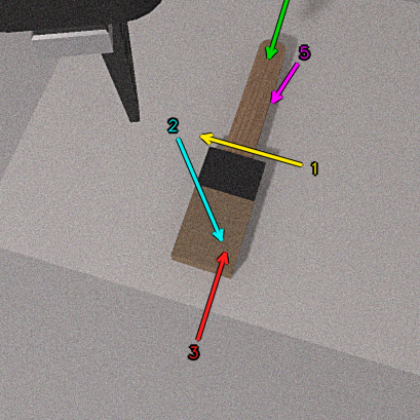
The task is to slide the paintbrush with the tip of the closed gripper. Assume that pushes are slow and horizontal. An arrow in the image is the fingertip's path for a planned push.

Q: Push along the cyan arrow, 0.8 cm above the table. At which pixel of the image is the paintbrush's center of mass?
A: (235, 161)

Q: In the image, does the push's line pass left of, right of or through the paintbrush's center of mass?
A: Left of it

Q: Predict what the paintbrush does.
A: It slides, and turns counterclockwise by about 15° (seen from above).
